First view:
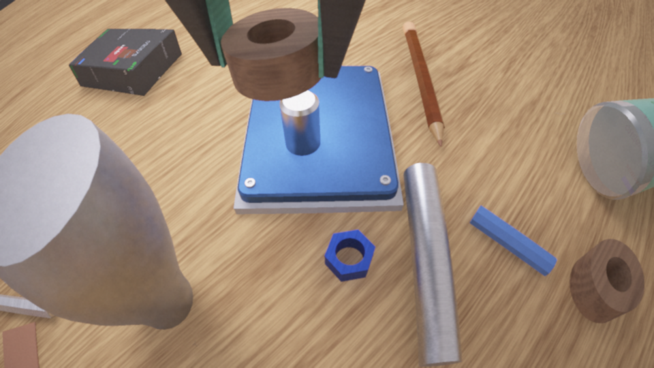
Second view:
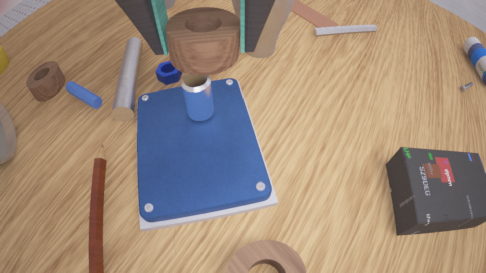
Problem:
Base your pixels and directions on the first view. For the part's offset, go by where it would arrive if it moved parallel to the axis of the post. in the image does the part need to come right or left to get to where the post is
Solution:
right

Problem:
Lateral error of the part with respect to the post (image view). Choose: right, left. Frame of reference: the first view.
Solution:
Left

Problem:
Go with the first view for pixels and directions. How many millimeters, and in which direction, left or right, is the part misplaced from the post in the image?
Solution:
5.9 mm, left

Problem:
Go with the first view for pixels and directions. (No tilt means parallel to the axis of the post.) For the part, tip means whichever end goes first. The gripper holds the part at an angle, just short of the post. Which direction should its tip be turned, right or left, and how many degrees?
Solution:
Left, 3 degrees

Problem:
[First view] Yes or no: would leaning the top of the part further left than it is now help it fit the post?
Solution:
no
